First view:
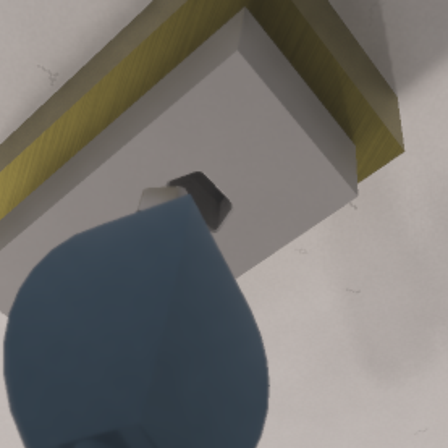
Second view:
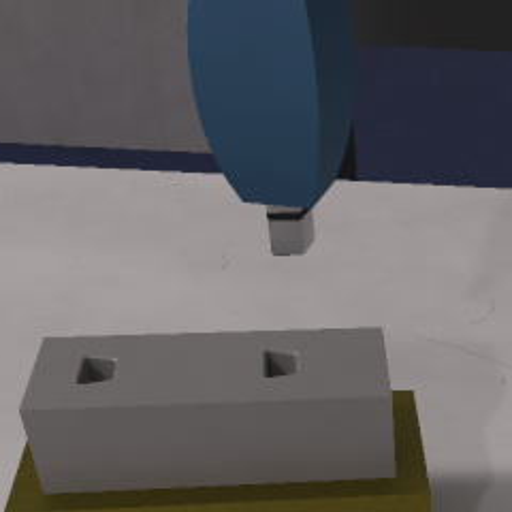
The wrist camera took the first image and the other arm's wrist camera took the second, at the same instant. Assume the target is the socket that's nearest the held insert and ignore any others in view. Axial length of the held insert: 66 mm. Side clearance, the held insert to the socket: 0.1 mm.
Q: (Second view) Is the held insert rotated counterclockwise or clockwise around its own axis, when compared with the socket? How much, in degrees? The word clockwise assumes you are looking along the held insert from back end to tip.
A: 18° clockwise
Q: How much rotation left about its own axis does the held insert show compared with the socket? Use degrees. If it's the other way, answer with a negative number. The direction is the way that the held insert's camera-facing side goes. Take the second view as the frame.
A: 18
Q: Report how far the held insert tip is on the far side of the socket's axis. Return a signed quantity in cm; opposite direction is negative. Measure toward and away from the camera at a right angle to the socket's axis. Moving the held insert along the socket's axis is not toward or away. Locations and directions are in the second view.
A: 0.7
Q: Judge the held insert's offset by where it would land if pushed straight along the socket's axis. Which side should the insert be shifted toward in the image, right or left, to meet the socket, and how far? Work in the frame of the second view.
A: Left, 5 mm
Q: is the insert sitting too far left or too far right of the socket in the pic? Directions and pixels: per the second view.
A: too far right
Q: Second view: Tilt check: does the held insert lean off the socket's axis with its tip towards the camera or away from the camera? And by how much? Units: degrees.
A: 0°
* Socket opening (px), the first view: (203, 199)
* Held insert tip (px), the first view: (178, 214)
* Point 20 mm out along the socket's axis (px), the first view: (189, 275)
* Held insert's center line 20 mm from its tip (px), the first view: (157, 307)
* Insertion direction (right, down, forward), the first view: [0.03, -0.72, 0.69]
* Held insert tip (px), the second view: (295, 246)
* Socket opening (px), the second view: (281, 362)
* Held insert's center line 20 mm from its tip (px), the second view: (282, 119)
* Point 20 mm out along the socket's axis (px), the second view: (267, 249)
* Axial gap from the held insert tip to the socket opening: 1.8 cm
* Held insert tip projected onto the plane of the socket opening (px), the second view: (305, 345)
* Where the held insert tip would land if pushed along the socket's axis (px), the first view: (192, 149)
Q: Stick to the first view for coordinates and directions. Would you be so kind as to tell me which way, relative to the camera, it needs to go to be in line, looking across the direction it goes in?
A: Away from the camera
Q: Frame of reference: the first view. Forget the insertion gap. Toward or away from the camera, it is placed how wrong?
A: Too much toward the camera
